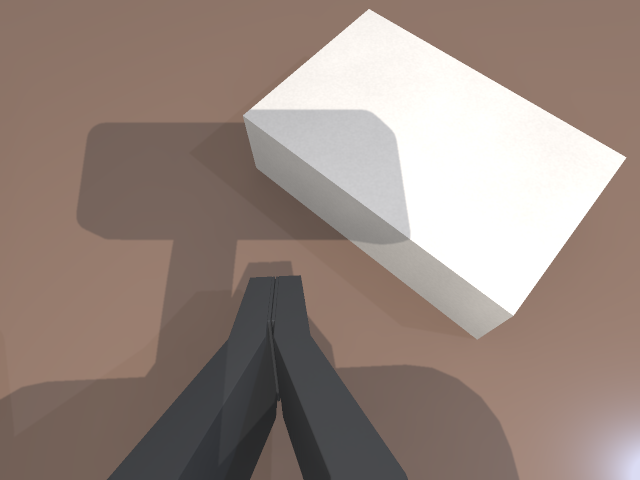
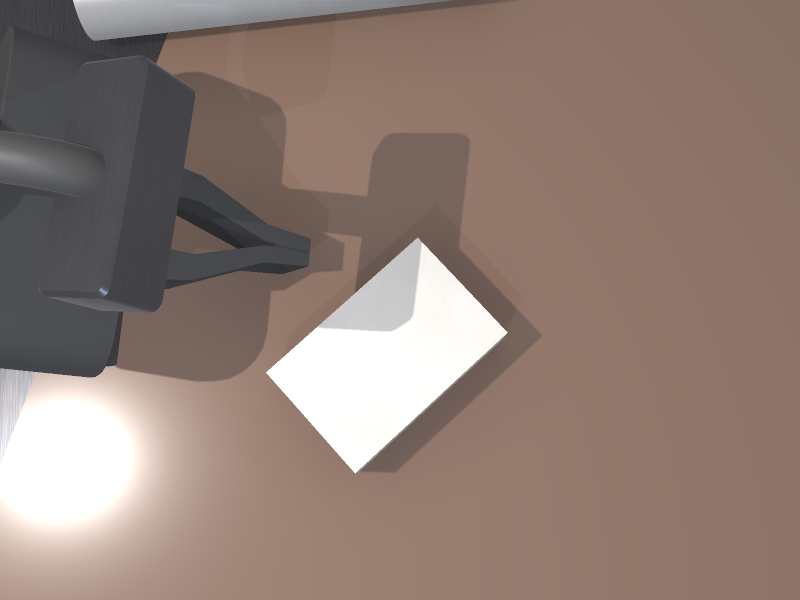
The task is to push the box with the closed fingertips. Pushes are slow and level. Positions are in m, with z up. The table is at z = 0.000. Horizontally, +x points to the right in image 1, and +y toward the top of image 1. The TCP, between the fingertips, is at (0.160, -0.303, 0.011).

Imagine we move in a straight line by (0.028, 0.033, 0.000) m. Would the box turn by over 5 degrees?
No.
